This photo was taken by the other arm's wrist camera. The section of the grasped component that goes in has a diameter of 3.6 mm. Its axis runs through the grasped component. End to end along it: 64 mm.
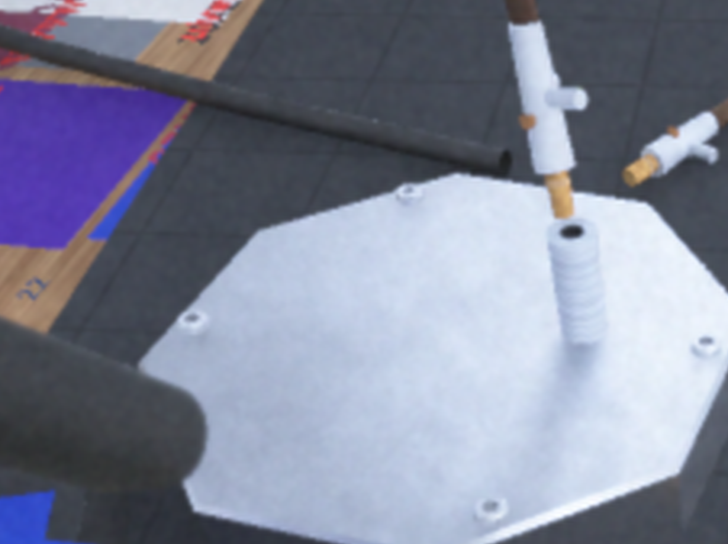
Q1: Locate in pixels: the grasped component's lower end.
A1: x=564, y=215

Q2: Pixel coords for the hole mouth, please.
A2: x=571, y=231

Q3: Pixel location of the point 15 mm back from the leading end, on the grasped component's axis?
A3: x=543, y=111

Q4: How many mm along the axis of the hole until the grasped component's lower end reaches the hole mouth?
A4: 0.6 mm

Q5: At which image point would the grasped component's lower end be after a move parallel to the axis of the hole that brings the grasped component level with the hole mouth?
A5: x=565, y=219

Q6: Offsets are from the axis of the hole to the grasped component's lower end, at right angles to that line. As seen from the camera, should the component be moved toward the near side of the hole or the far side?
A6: near

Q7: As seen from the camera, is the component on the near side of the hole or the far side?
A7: far

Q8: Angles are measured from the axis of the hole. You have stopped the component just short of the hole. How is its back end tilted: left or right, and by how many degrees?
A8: Left, 4°

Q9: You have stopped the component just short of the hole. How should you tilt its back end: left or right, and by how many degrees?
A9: Right, 4°

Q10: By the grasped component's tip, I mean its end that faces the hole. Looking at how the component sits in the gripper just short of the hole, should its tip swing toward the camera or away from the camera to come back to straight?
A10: Its tip should swing 15° away from the camera.

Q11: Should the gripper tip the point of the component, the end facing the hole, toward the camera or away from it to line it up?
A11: Away from it

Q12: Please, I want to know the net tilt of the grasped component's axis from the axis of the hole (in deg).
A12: 16
